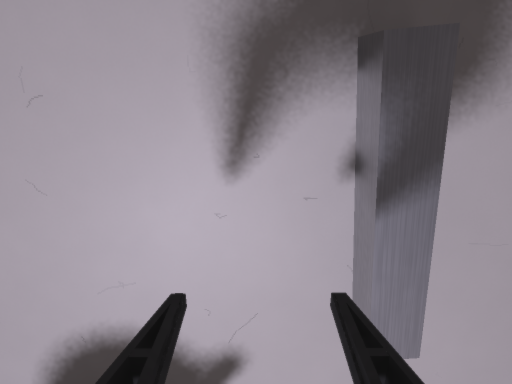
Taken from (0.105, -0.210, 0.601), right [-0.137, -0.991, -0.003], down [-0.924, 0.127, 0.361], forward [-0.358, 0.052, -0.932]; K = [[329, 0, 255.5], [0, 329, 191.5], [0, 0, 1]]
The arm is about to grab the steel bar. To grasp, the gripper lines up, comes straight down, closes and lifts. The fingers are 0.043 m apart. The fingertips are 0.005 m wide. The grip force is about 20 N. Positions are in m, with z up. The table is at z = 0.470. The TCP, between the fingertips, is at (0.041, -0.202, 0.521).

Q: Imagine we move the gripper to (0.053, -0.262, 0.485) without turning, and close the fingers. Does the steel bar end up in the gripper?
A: Yes

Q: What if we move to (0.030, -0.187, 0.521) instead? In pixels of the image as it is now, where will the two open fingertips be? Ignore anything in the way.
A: (147, 333) and (284, 332)
